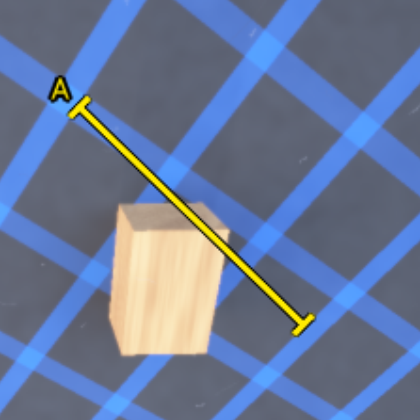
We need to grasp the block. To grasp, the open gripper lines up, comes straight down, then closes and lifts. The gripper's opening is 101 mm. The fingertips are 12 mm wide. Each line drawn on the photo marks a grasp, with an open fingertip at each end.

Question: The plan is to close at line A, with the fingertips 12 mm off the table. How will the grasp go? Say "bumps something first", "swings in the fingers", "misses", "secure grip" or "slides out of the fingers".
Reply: slides out of the fingers
